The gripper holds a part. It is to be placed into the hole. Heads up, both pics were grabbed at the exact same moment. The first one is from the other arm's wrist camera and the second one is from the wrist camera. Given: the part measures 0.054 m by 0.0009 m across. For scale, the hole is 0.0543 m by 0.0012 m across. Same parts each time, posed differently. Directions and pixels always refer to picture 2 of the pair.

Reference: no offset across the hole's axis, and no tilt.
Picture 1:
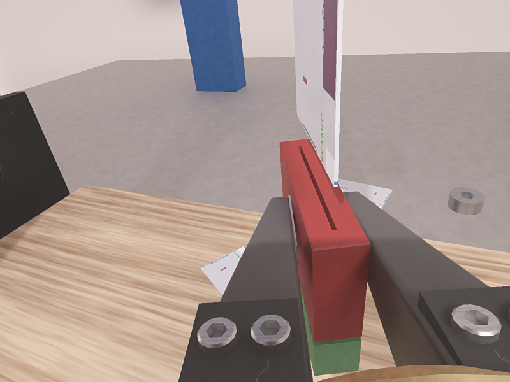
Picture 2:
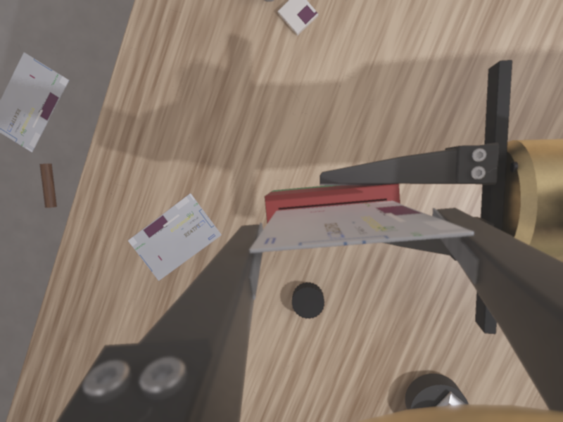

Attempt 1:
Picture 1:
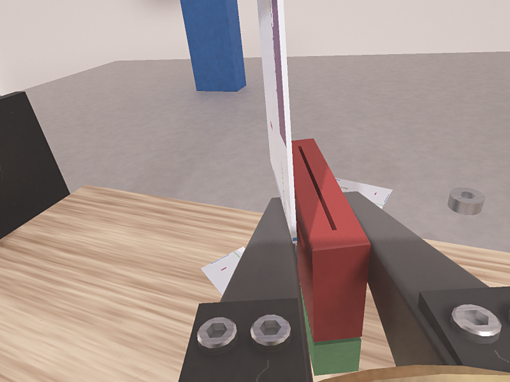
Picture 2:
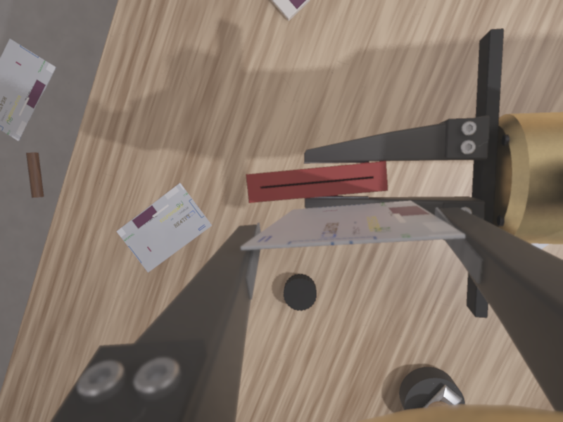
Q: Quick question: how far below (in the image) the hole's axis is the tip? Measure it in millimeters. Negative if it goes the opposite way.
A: 11

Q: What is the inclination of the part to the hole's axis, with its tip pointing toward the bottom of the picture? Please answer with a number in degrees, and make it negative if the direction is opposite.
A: 0

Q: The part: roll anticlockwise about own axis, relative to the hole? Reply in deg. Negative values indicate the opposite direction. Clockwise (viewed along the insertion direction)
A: 0

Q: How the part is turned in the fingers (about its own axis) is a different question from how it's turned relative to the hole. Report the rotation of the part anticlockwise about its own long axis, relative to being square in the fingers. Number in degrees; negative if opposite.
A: 0
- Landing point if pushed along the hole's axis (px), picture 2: [348, 205]
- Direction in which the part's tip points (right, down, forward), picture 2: [0.19, -0.12, 0.98]
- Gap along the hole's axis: 6 mm

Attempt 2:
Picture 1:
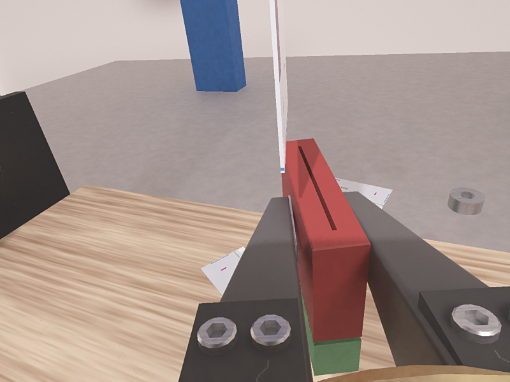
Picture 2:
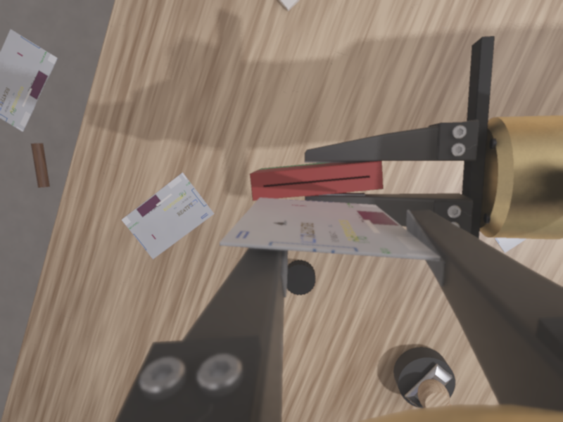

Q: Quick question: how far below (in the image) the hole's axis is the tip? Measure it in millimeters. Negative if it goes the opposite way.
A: 8

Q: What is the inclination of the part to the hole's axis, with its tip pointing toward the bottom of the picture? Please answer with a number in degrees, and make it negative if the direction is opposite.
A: 0

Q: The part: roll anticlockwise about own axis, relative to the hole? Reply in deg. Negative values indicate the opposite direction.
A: -9

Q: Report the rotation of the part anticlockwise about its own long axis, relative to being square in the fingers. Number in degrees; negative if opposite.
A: -9
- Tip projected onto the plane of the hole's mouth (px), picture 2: [315, 197]
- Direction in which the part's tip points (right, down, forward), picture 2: [0.06, -0.16, 0.98]
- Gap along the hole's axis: 17 mm

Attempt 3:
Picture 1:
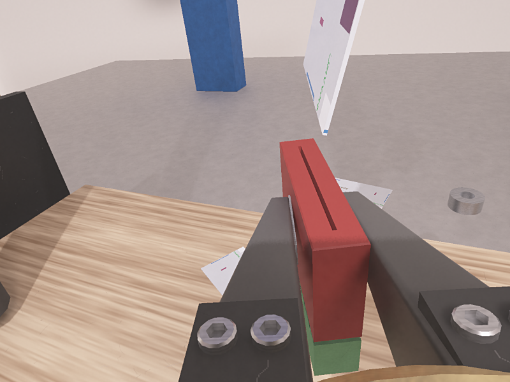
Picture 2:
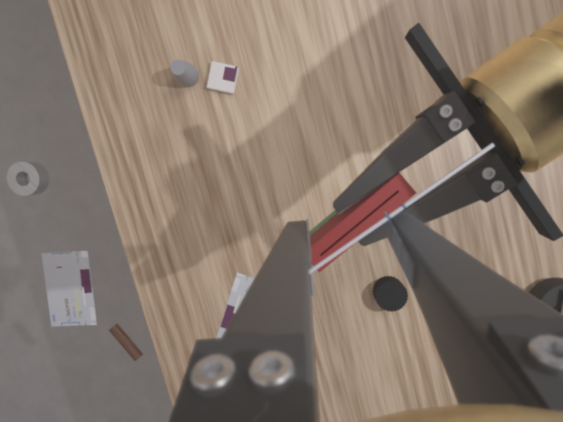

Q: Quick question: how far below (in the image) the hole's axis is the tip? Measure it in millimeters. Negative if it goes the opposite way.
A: 0

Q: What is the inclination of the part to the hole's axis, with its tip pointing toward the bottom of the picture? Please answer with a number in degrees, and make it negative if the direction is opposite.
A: 13

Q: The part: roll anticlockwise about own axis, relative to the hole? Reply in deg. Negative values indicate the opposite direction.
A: -5

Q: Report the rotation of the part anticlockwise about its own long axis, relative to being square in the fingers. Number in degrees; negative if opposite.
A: 30
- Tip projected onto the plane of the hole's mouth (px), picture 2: [359, 223]
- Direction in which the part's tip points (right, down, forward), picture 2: [0.13, 0.12, 0.98]
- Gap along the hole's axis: 28 mm
